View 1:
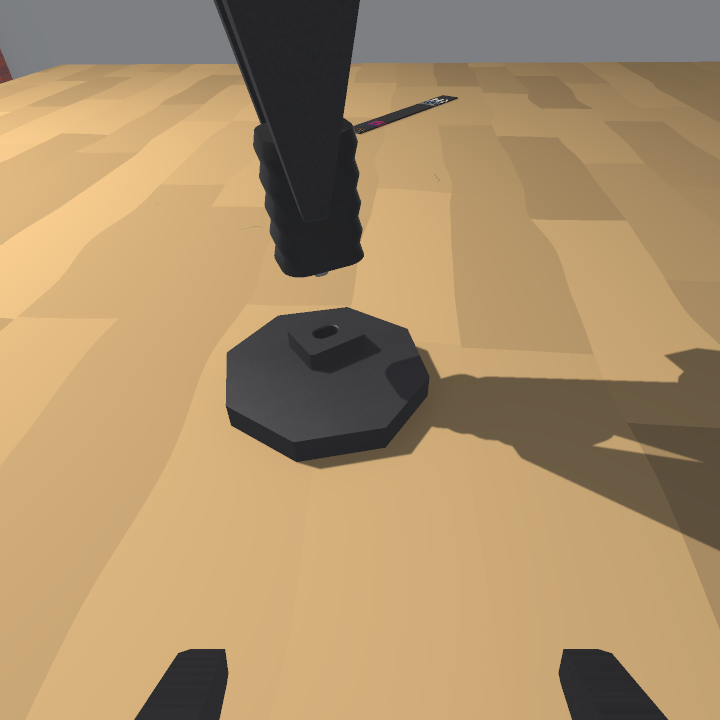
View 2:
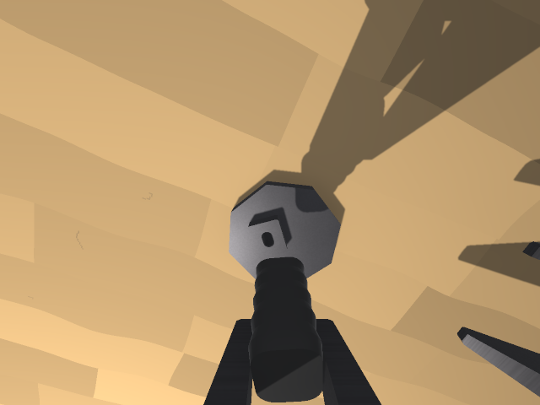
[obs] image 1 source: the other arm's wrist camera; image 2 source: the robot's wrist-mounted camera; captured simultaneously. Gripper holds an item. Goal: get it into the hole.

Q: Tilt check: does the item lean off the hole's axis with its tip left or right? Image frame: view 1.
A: Right

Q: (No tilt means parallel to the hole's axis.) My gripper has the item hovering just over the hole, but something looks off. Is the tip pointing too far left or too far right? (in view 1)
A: Too far right.

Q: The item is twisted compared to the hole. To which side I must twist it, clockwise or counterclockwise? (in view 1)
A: Counterclockwise

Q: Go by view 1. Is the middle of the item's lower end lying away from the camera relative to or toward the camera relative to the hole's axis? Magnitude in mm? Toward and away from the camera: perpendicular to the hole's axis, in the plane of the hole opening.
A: Toward, 6 mm

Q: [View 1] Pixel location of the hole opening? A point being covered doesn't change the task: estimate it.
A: [325, 331]

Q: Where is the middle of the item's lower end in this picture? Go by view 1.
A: [321, 274]

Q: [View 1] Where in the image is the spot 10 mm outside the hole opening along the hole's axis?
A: [323, 303]

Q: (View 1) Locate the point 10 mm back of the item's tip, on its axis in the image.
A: [317, 240]

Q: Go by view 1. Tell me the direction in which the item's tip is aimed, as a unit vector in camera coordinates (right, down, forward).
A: [0.06, 0.74, 0.67]

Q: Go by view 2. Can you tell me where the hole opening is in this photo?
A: [267, 239]

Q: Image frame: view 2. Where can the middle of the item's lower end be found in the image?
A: [280, 270]

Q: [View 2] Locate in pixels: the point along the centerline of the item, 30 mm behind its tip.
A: [285, 347]

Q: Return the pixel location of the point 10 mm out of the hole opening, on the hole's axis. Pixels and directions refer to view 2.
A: [267, 250]

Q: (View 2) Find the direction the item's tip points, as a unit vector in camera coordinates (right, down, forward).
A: [0.00, -0.37, 0.93]

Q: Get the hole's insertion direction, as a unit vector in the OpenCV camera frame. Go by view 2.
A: [0.02, -0.32, 0.95]

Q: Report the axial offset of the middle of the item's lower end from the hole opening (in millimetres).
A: 23 mm

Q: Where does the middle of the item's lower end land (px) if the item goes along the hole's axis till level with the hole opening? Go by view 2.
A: [279, 241]

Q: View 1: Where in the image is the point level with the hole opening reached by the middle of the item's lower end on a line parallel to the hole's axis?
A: [326, 342]
